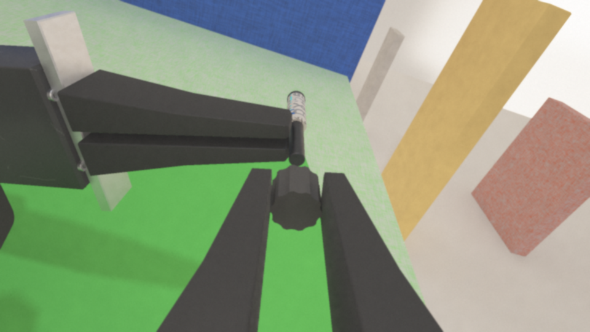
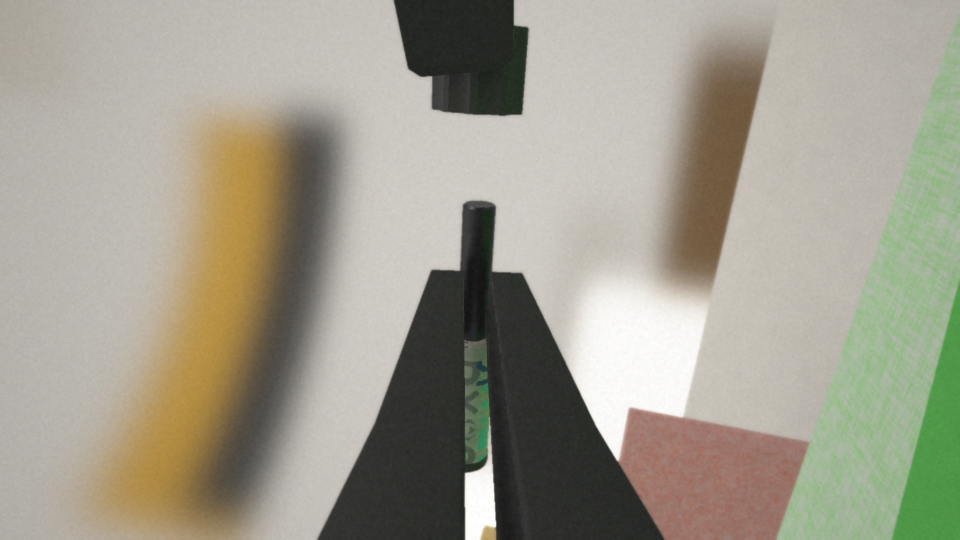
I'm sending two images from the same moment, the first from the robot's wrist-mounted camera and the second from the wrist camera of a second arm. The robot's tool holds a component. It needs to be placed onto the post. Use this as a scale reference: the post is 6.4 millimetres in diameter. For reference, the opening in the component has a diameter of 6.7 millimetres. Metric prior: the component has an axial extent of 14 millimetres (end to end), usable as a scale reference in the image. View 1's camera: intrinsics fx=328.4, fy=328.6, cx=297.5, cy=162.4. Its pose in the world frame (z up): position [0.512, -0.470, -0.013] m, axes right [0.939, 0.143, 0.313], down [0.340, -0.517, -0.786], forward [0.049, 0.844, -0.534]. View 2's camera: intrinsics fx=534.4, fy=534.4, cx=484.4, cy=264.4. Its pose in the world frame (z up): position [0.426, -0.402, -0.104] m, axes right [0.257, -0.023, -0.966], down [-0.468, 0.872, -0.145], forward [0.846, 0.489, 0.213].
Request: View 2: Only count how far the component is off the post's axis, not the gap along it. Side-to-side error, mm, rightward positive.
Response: -1.2 mm

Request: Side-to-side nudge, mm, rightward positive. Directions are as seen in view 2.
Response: 1.2 mm

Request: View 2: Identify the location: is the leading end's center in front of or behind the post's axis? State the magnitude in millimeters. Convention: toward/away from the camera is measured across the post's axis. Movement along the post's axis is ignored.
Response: in front, 0.5 mm
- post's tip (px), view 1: (296, 160)
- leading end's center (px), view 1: (295, 184)
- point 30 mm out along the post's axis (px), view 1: (297, 213)
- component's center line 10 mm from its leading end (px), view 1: (296, 203)
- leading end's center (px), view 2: (477, 111)
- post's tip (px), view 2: (479, 203)
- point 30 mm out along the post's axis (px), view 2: (488, 31)
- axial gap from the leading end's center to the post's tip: 16.9 mm
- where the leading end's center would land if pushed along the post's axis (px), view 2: (473, 204)
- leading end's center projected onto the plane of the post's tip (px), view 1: (295, 157)
